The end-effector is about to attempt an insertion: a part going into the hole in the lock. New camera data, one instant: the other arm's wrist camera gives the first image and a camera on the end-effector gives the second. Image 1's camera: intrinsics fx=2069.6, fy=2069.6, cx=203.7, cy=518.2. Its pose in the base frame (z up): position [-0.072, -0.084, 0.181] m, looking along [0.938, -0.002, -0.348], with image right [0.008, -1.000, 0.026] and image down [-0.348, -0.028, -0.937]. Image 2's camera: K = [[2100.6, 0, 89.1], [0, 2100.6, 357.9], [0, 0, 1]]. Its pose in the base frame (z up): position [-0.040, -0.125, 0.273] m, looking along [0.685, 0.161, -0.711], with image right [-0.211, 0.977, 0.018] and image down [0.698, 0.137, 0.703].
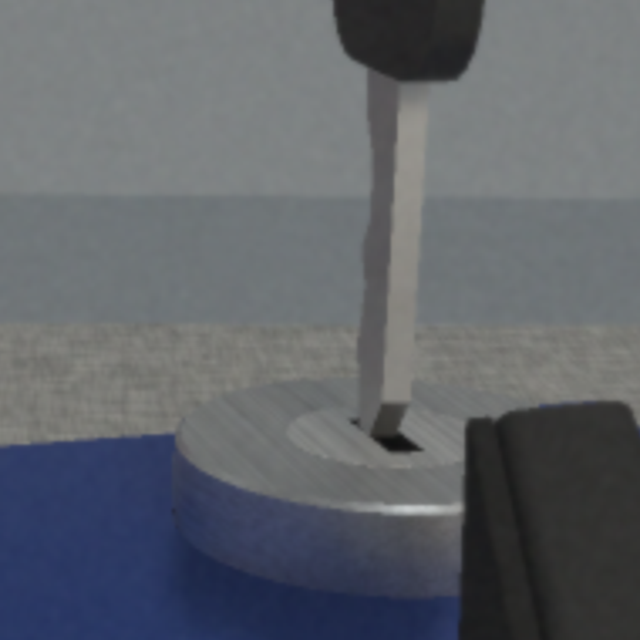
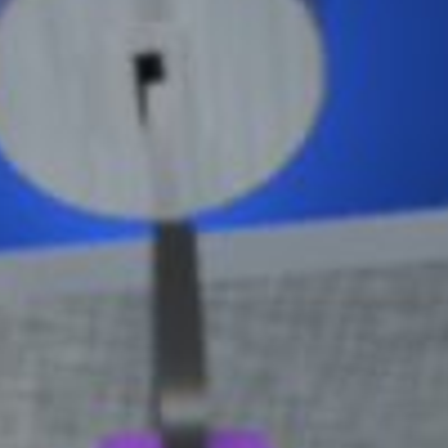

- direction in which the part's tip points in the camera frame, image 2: [-0.02, -0.71, 0.70]
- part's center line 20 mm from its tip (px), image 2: (167, 266)
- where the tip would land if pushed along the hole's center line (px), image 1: (377, 433)
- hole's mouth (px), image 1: (385, 435)
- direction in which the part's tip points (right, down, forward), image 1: [-0.02, 0.94, 0.33]
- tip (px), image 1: (377, 431)
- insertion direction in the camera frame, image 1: [-0.03, 0.94, 0.35]
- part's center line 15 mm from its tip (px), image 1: (390, 205)
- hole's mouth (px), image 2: (151, 89)
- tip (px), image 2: (156, 95)
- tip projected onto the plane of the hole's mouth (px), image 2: (156, 93)
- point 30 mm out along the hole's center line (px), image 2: (168, 354)
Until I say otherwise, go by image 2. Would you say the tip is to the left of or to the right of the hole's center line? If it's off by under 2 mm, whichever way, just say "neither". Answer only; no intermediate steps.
neither
